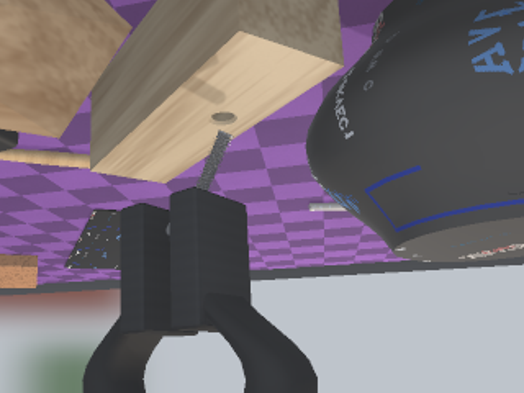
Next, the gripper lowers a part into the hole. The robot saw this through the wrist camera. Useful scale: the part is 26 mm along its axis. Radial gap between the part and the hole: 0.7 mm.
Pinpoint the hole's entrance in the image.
[222, 118]
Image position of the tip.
[225, 133]
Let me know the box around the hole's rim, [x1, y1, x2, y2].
[211, 113, 234, 123]
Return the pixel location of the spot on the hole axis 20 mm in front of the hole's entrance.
[226, 201]
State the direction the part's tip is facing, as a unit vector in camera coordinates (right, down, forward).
[0.39, -0.91, -0.14]
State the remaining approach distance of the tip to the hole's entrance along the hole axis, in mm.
5.0 mm
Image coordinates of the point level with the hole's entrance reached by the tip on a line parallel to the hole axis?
[225, 112]
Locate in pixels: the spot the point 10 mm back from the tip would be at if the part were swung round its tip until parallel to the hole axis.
[227, 175]
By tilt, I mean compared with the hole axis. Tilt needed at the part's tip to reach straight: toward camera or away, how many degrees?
Away, 20°
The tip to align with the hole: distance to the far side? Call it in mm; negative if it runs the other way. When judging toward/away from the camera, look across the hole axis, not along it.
3.1
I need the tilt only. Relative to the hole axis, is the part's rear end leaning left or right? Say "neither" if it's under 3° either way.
left
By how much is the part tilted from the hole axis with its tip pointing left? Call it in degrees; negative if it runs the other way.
-26
